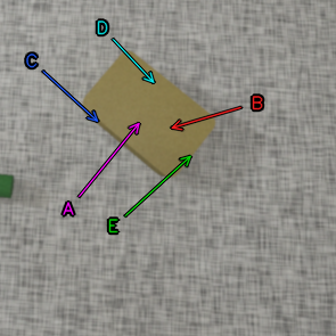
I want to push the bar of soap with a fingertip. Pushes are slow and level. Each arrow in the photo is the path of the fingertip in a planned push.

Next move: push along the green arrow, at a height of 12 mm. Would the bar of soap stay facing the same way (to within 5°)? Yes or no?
No
